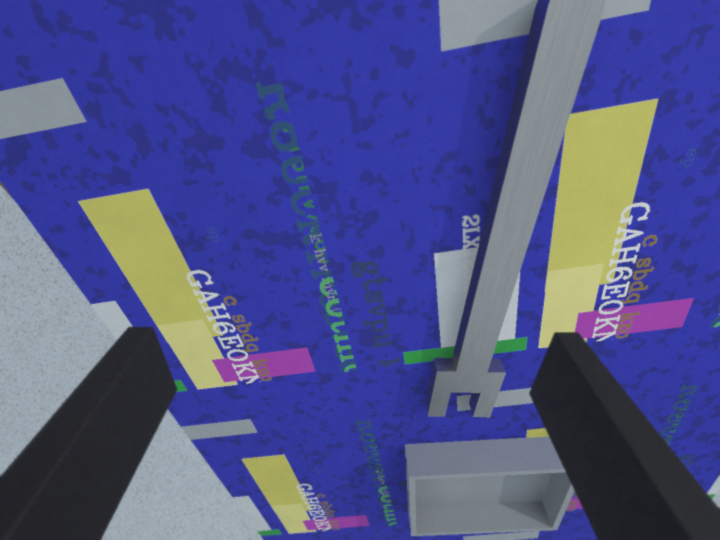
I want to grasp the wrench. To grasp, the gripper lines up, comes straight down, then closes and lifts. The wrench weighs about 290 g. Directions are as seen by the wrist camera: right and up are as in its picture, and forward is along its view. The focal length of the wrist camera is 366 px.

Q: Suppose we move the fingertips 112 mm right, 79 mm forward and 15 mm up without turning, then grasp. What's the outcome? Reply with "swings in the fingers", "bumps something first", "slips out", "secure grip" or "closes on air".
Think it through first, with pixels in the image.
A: Open fingertips: (499, 285) and (698, 288)
Their height above the table: 5 mm
Way in: a finger hits the wrench at (484, 310).
Answer: bumps something first
